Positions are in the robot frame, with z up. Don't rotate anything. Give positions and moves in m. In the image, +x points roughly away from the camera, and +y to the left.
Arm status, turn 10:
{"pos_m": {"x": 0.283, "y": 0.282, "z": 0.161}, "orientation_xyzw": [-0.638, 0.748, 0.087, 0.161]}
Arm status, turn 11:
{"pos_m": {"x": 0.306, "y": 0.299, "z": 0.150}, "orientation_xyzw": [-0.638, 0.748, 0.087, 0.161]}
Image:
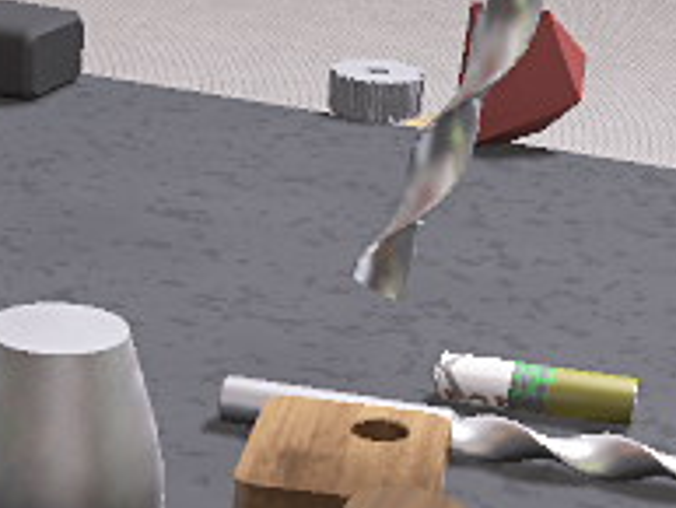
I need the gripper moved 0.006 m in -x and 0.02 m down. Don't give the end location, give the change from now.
{"x": -0.006, "y": 0.000, "z": -0.020}
